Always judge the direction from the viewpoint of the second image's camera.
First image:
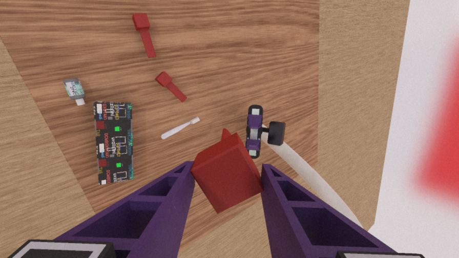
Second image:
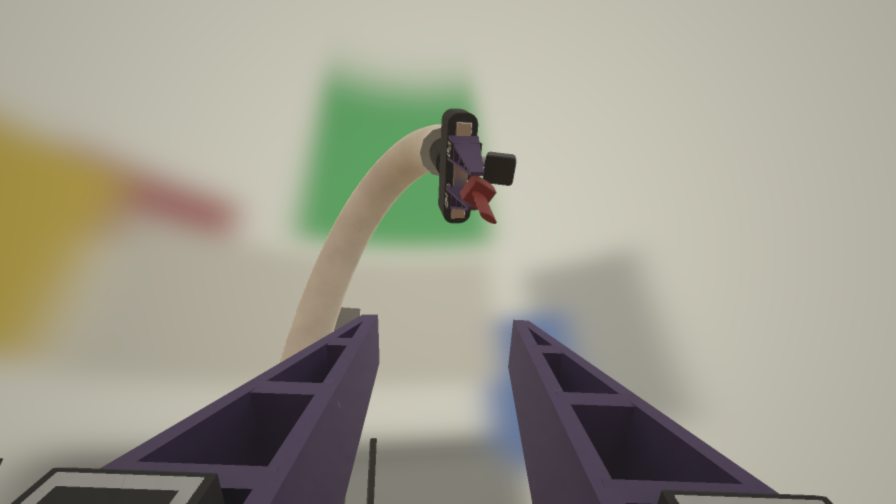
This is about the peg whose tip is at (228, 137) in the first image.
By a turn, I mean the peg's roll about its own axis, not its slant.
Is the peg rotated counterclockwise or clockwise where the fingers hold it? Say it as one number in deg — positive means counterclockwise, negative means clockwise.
-31
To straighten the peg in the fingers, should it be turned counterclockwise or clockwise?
Counterclockwise
